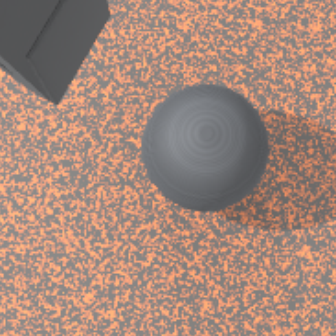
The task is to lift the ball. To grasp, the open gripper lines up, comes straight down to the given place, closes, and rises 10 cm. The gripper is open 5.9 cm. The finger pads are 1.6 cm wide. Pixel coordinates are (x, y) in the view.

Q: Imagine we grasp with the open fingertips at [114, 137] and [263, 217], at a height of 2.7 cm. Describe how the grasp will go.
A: It's held firmly, and lifts cleanly.
